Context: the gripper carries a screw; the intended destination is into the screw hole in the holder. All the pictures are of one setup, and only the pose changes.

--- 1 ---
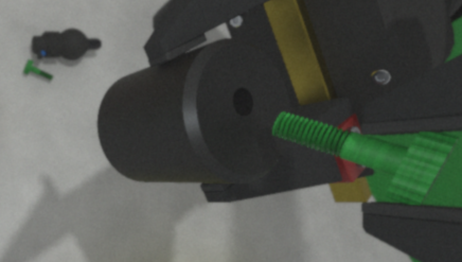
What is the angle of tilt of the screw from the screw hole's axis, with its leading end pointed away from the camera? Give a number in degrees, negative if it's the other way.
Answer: -16
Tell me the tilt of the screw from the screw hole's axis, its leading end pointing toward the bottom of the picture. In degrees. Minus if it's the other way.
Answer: -27
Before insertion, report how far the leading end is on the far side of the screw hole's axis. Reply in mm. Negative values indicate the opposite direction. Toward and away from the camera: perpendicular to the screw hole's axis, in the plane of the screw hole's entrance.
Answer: 5
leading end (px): (278, 123)
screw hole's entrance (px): (243, 101)
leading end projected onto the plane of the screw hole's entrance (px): (261, 125)

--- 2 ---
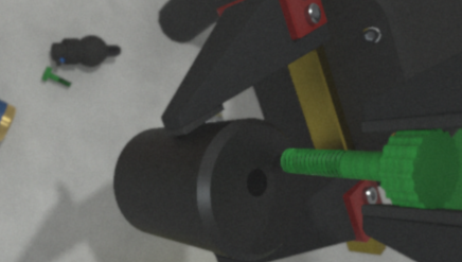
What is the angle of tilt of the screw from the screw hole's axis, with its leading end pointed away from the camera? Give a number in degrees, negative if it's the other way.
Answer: 1
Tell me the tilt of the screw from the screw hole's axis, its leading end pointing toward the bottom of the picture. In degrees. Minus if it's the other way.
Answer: -3
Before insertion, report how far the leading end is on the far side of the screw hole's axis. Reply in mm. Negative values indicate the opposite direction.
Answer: 8
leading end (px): (288, 160)
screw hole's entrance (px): (257, 182)
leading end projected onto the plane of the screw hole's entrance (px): (280, 160)

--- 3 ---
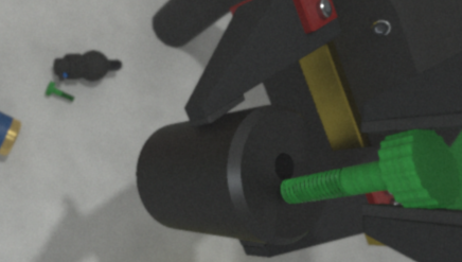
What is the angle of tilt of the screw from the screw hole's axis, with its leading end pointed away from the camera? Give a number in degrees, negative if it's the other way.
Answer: 0
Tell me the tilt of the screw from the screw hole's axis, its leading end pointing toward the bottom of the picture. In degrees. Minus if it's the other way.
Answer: 10
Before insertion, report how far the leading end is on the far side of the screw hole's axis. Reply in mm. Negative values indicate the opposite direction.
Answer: 0
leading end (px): (288, 191)
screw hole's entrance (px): (284, 166)
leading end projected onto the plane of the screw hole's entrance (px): (284, 191)

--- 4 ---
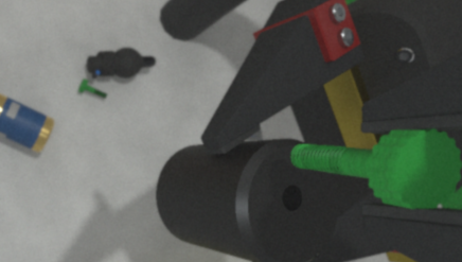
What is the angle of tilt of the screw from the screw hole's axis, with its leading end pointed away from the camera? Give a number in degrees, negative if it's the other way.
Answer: 7
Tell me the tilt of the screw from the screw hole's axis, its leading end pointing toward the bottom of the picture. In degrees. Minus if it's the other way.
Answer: -7
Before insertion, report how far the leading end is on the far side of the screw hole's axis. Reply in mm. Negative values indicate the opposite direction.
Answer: -5
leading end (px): (300, 155)
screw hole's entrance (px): (292, 198)
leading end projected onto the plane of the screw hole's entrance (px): (278, 156)

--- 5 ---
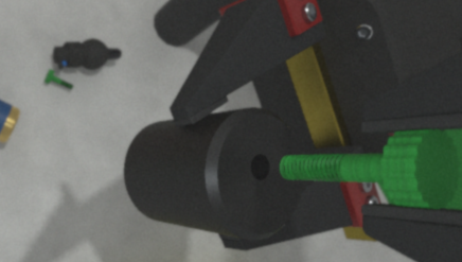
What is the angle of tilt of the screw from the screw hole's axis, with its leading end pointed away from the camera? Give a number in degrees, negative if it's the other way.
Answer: 0
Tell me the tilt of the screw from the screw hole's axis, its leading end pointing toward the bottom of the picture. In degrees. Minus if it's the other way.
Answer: 0
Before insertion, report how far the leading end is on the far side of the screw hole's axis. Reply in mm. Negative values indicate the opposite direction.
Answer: 0
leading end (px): (287, 167)
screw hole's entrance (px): (260, 167)
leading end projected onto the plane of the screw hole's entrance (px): (260, 167)

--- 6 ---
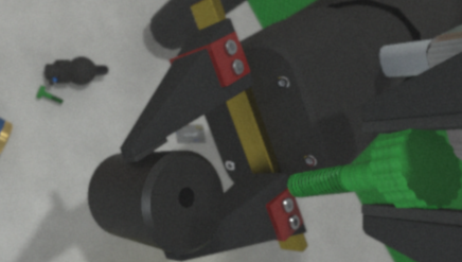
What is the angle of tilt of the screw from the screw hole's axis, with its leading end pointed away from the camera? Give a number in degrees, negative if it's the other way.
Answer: 9
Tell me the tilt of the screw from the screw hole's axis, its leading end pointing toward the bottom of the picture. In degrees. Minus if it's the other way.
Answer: 9
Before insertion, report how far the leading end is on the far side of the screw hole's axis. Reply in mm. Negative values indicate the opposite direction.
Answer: -1
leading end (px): (297, 185)
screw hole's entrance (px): (186, 197)
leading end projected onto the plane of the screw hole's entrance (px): (185, 180)

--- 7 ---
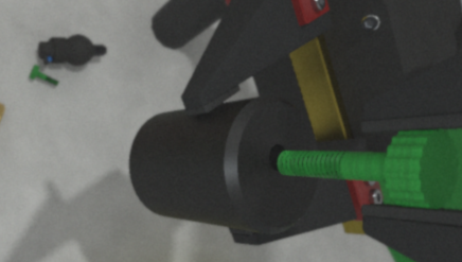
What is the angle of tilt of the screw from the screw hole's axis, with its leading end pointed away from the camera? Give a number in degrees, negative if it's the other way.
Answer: 0
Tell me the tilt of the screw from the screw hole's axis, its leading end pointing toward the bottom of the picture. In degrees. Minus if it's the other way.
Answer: -2
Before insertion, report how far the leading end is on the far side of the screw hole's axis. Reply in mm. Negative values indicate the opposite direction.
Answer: -1
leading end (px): (284, 162)
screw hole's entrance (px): (278, 157)
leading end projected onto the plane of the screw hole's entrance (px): (274, 162)
